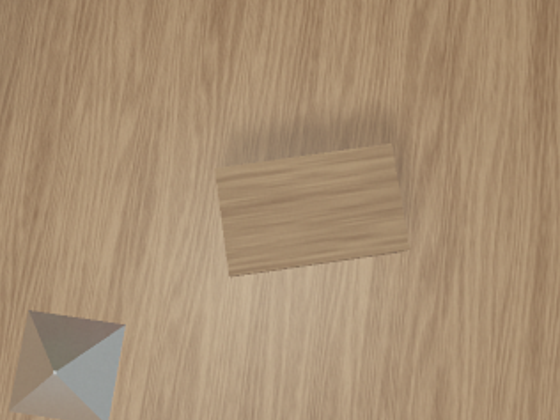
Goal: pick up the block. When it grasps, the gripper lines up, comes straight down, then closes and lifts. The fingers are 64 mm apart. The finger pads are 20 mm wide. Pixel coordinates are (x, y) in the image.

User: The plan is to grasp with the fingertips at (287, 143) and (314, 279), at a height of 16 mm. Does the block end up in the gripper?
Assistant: Yes.
